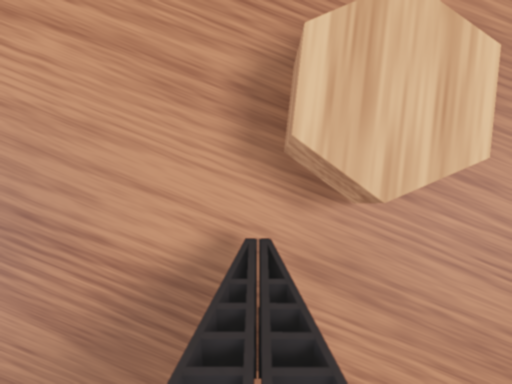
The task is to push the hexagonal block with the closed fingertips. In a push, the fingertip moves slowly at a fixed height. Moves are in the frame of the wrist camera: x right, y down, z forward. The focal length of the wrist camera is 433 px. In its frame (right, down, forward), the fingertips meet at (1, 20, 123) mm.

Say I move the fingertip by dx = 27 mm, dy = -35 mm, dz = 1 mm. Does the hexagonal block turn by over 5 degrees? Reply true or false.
false
